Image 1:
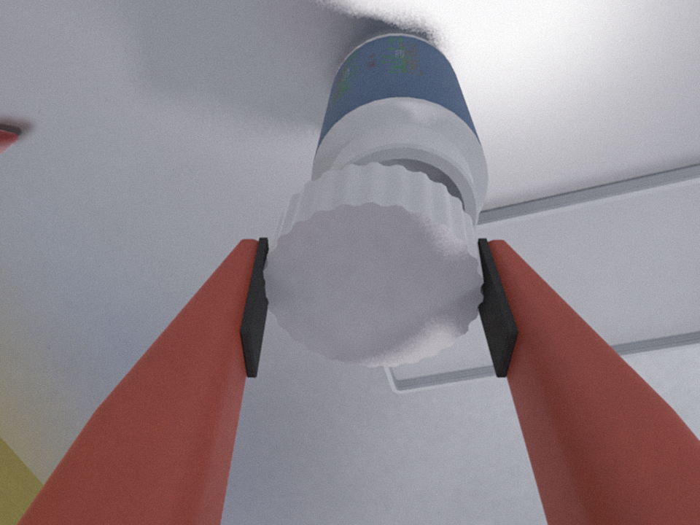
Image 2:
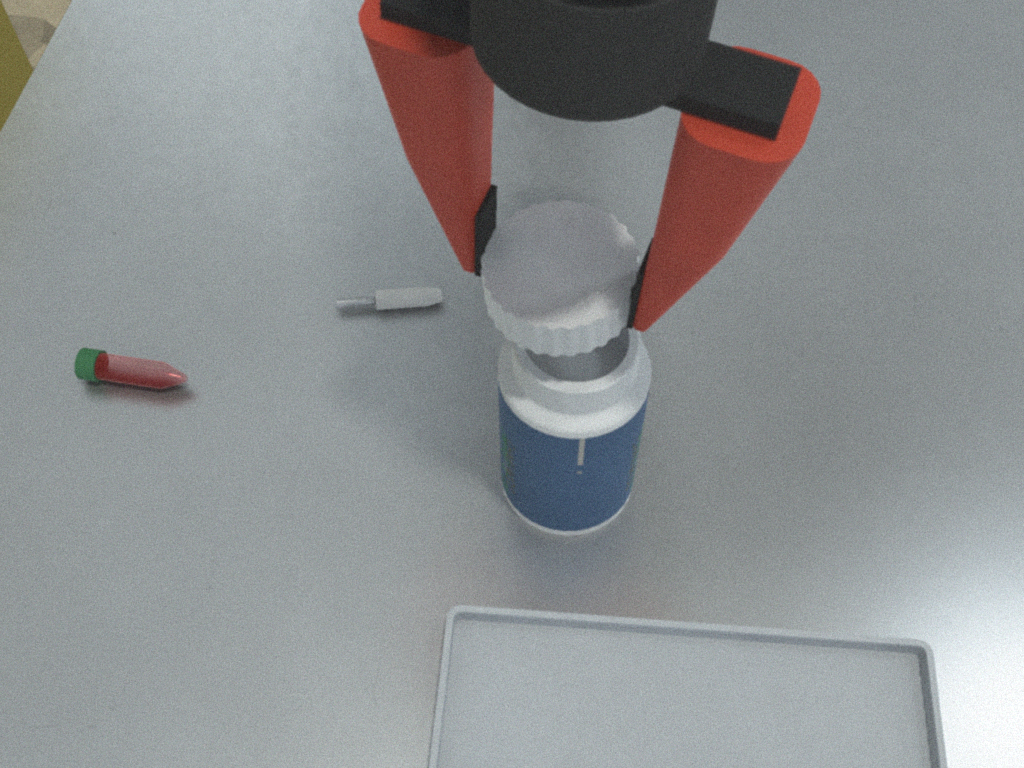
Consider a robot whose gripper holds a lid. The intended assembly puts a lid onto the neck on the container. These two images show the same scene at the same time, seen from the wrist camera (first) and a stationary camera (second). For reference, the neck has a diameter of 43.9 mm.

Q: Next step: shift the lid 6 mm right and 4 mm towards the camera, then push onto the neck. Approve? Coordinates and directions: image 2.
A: Not yet. Tilt the lid's rear end 3° right and 3° away from the camera, pivoting on its leading end. Then make that move, and guide it straight on.
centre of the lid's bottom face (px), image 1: (374, 251)
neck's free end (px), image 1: (400, 218)
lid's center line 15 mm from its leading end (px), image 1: (371, 291)
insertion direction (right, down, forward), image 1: [0.05, -0.57, 0.82]
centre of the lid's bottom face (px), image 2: (561, 291)
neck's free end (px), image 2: (576, 337)
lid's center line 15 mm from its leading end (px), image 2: (560, 264)
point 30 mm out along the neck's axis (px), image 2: (580, 282)
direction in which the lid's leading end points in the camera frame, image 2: [0.06, 0.50, 0.87]
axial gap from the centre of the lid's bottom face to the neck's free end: 20 mm
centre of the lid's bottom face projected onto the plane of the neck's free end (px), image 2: (559, 327)
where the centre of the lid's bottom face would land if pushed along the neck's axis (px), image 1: (375, 211)

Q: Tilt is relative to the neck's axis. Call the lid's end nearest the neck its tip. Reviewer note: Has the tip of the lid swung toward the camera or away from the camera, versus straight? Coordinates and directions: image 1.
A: The tip has swung 4° toward the camera.

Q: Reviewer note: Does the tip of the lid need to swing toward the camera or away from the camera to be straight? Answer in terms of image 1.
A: The tip needs to swing 4° away from the camera.
